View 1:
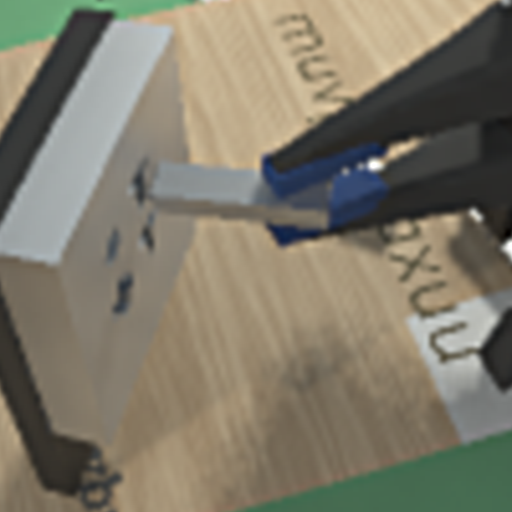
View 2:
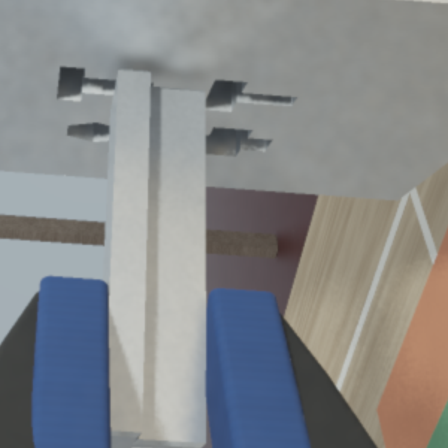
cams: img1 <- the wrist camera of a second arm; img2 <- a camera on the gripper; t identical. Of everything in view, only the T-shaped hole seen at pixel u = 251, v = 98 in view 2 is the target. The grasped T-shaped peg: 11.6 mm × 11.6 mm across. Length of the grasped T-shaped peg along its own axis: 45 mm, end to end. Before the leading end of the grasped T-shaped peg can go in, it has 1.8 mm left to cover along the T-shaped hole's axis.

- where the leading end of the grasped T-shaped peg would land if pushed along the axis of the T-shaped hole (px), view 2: [159, 78]
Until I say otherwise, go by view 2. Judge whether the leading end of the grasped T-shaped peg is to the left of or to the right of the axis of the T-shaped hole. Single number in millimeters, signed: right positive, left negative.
-12.2
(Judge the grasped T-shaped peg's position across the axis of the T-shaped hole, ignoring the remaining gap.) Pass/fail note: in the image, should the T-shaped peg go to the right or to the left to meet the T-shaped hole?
To the right
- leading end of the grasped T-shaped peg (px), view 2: [158, 91]
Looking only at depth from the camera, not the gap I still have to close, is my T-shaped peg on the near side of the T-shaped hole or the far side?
It's on the near side.
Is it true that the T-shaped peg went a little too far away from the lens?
No
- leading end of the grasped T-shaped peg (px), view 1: [155, 193]
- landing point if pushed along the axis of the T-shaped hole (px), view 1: [149, 192]
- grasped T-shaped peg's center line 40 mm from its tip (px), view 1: [311, 207]
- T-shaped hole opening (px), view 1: [149, 237]
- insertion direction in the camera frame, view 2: [0.06, -0.94, 0.34]
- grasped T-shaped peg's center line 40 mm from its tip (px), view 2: [152, 405]
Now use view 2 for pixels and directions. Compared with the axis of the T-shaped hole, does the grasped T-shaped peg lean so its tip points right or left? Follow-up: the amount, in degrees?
left, 1.4°
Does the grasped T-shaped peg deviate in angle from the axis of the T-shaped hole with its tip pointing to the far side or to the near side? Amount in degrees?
far side, 7.0°
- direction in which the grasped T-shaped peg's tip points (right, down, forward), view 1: [-0.99, -0.11, 0.11]
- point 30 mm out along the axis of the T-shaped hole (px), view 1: [258, 259]
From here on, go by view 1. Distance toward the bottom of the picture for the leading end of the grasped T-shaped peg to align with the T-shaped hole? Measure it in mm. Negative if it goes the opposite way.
11.6
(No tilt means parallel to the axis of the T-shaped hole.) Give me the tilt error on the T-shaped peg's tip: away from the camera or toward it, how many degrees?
Toward the camera, 4.6°
